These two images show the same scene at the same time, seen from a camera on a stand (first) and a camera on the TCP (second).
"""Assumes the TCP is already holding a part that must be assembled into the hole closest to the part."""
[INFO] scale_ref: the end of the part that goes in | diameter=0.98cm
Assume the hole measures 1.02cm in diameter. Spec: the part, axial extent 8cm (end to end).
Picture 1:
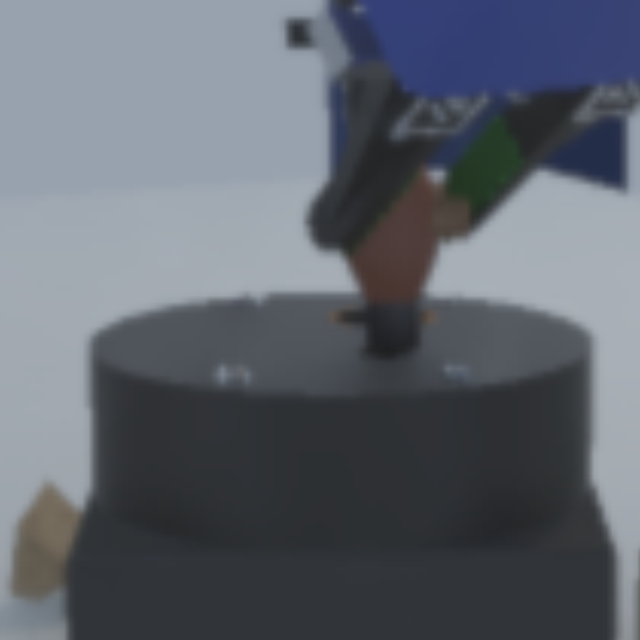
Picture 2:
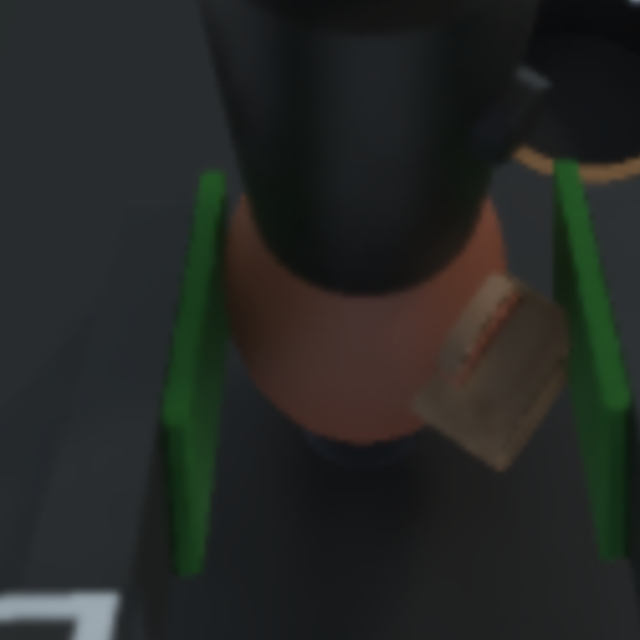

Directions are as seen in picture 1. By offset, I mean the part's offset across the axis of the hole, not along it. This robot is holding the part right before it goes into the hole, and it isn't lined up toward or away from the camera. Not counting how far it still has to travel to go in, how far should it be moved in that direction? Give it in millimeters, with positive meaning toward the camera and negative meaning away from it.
-1.4 mm
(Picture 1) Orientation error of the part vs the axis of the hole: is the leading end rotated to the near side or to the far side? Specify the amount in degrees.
near side, 5.0 deg
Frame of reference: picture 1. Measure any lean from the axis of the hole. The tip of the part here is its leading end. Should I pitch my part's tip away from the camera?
Yes.
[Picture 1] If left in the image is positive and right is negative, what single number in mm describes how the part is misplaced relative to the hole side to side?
-1.7 mm
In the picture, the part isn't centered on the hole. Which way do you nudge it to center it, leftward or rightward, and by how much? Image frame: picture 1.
Leftward, 1.7 mm
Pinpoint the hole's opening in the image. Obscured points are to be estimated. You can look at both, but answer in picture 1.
x=384, y=352
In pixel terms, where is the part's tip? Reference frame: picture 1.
x=394, y=348
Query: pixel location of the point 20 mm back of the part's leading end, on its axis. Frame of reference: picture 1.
x=390, y=239
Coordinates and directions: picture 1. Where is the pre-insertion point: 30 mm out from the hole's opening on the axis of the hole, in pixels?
x=384, y=190
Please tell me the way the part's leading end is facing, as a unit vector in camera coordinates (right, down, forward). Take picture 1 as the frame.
[0.02, 1.00, 0.10]
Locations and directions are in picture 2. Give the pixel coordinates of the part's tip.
x=363, y=407
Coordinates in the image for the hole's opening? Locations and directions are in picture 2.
x=356, y=383
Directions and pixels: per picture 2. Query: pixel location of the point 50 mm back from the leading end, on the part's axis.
x=367, y=71
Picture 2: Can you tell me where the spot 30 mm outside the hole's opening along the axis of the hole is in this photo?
x=343, y=245
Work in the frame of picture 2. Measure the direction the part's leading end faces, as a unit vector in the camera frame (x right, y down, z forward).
[-0.03, 0.58, 0.81]
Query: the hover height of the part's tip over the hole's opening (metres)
0.0011 m
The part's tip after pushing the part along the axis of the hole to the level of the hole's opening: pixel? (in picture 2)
x=363, y=411
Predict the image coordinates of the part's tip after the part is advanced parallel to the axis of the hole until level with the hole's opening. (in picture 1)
x=394, y=354
